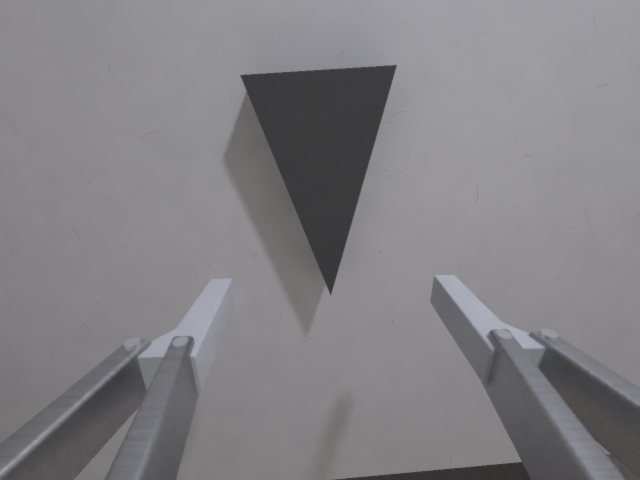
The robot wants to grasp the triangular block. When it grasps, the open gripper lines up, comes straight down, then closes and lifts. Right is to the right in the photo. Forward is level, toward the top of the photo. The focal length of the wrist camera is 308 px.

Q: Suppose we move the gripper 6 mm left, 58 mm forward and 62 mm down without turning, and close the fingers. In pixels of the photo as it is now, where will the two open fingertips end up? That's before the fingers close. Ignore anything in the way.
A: [237, 150] and [397, 149]

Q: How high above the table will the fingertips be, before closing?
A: 6 mm

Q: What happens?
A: It's held firmly, and lifts cleanly.

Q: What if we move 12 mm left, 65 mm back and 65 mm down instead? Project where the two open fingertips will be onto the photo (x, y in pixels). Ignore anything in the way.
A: [247, 321] and [372, 318]

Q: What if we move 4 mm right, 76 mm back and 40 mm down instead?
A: [264, 358] and [400, 355]

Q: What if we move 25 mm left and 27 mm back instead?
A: [189, 340] and [376, 336]

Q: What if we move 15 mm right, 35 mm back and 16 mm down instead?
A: [273, 331] and [439, 327]

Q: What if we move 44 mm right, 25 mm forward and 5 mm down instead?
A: [327, 239] and [528, 236]

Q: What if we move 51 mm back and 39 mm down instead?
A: [255, 328] and [399, 325]

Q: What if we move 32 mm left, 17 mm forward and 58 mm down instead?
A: [200, 220] and [351, 218]

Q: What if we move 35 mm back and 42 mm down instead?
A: [254, 305] and [400, 302]
